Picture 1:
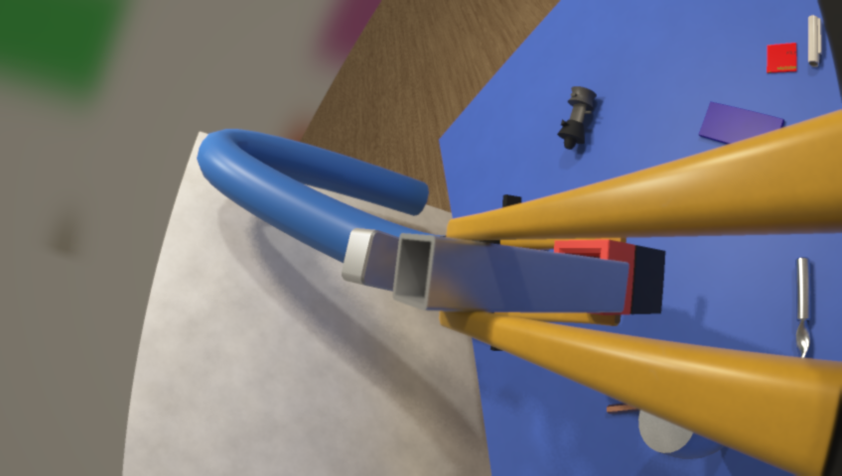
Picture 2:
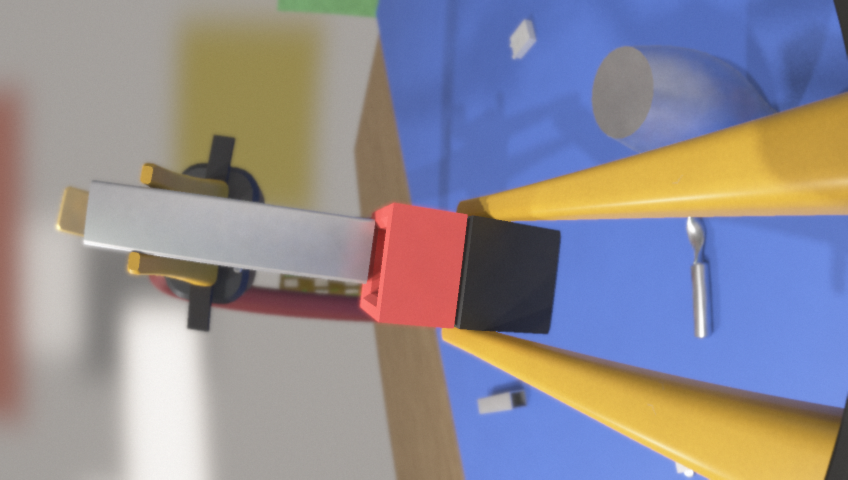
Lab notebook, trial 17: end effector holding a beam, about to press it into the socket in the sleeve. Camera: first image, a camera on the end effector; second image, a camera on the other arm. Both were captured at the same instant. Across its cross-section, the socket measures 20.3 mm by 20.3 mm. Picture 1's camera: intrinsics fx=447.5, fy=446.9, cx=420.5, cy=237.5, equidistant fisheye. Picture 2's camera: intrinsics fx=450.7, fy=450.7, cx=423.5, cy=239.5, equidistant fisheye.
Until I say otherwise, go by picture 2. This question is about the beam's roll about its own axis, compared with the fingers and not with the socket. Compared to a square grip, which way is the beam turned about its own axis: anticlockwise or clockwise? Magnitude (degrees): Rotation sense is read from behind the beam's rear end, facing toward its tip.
4 degrees clockwise

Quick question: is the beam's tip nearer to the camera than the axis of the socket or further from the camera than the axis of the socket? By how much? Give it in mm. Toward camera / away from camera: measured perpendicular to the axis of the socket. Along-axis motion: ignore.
16.1 mm further

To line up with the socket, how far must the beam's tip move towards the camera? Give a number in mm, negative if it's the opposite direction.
16.1

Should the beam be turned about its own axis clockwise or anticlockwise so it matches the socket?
anticlockwise

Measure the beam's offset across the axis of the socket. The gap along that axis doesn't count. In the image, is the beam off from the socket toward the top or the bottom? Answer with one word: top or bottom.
top

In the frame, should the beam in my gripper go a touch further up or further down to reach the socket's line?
down
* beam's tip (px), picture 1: (606, 284)
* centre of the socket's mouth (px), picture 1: (577, 275)
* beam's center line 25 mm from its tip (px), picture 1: (568, 282)
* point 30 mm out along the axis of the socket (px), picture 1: (529, 271)
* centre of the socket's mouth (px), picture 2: (373, 260)
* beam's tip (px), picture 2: (366, 250)
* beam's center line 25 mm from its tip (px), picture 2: (289, 239)
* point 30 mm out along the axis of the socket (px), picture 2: (270, 247)
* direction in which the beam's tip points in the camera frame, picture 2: [0.95, 0.13, 0.28]
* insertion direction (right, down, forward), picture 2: [0.95, 0.13, 0.28]
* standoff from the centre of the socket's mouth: 0.2 mm
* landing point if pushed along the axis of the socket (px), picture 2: (366, 250)
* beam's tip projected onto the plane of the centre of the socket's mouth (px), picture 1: (606, 284)

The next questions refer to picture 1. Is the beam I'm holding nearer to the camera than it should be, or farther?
It's nearer than it should be.

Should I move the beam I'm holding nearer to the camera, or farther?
I should move it farther.
